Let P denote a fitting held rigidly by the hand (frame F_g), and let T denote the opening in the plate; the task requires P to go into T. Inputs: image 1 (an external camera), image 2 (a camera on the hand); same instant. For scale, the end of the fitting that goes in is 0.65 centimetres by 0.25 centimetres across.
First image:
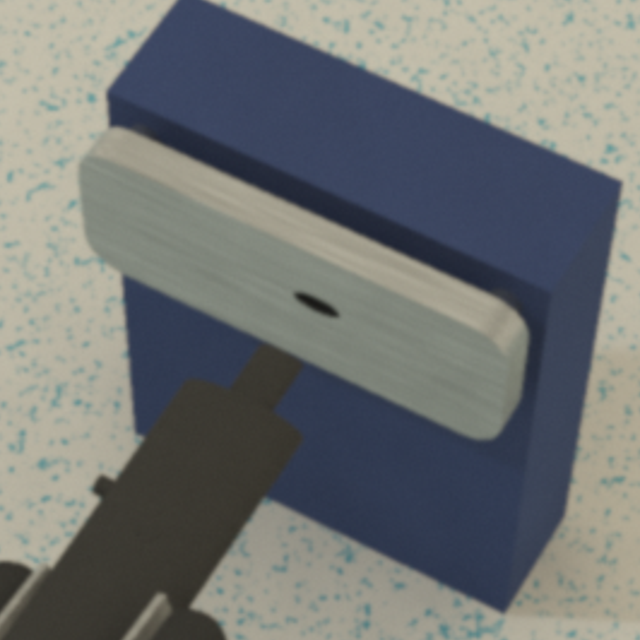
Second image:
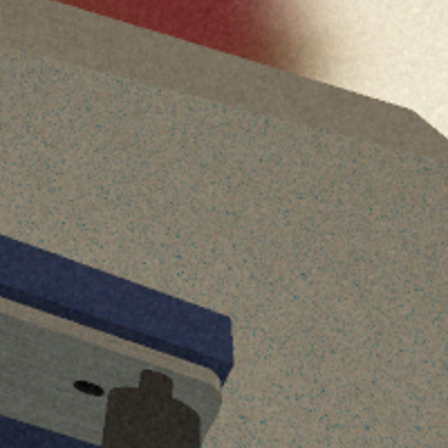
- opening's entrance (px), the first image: (316, 304)
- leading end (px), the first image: (282, 355)
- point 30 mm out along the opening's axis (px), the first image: (207, 462)
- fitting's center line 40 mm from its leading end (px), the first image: (118, 591)
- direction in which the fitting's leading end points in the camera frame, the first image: [0.51, -0.75, 0.42]
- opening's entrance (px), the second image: (89, 388)
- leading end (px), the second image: (156, 376)
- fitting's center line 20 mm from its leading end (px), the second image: (152, 444)
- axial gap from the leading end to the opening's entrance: 24 mm
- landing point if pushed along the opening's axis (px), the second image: (160, 312)
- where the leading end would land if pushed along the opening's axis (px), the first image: (373, 224)
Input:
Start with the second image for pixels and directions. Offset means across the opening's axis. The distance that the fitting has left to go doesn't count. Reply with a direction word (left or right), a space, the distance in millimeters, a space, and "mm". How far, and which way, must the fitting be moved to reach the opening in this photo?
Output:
left 13 mm
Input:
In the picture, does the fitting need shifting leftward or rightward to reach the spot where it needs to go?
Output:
It needs shifting leftward.
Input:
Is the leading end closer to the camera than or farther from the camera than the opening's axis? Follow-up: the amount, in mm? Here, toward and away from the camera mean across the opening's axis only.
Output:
closer, 21 mm
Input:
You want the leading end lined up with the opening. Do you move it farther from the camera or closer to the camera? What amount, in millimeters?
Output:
farther, 21 mm
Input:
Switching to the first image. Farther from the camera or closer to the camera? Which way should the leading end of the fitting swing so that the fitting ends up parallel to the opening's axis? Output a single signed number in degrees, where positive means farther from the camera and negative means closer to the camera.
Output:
0
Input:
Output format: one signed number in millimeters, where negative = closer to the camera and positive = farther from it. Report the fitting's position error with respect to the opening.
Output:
-25
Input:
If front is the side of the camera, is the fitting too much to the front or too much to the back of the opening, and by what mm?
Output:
Too much to the front, 25 mm.
